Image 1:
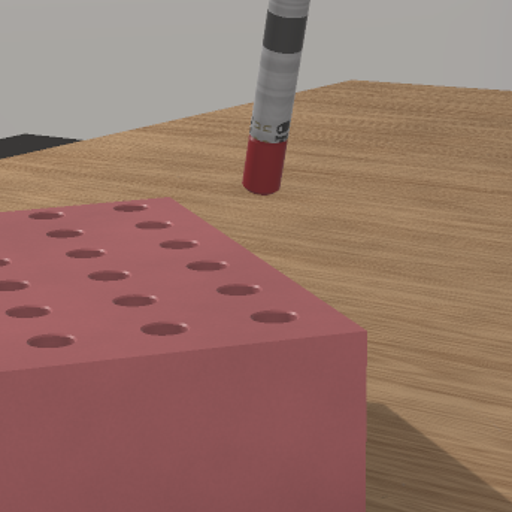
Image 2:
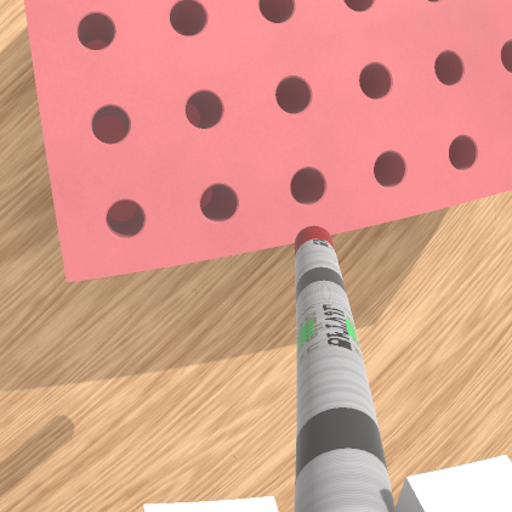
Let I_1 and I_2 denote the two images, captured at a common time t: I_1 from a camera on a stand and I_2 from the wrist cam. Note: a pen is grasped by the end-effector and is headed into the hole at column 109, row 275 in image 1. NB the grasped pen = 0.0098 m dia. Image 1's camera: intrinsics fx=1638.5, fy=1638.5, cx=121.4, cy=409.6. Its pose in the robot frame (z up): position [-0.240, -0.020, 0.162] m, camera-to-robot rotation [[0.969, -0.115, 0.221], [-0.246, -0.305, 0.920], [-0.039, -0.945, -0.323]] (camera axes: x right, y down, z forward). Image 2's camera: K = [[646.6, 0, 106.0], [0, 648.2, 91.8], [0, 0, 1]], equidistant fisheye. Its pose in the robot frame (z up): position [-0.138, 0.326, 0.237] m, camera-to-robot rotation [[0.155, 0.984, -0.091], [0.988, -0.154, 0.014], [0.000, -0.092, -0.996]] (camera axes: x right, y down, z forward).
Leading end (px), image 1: (260, 188)
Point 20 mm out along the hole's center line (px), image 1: (106, 198)
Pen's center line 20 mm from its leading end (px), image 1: (271, 115)
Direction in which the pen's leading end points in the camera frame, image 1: [-0.09, 0.82, 0.56]
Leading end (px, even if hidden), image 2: (313, 243)
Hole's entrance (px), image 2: (293, 95)
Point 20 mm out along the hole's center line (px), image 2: (315, 88)
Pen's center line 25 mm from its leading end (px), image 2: (317, 271)
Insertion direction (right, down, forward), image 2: [0.00, 0.09, 1.00]
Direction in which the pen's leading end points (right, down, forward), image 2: [0.27, -0.02, 0.96]
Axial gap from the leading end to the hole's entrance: 20.7 mm
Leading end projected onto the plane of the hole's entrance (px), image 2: (290, 233)
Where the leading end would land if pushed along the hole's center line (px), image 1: (261, 267)

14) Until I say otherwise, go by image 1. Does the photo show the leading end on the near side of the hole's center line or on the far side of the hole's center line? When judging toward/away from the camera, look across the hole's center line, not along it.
Far side

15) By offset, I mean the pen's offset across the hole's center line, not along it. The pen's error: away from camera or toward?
Away from the camera.

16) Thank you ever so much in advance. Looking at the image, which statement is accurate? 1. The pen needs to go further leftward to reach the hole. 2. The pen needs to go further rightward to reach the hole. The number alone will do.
1

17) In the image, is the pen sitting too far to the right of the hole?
Yes

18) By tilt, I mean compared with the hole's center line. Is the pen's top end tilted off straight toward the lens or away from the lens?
Toward the lens, 15.0 degrees.

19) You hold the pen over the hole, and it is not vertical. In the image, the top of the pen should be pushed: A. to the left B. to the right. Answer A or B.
A

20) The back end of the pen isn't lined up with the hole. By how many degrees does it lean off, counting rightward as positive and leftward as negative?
+7.9°

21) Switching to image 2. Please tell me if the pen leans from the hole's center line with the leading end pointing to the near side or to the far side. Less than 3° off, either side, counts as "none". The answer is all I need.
Far side

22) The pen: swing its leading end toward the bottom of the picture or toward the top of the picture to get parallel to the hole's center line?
Down

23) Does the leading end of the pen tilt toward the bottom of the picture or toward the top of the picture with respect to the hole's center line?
Up
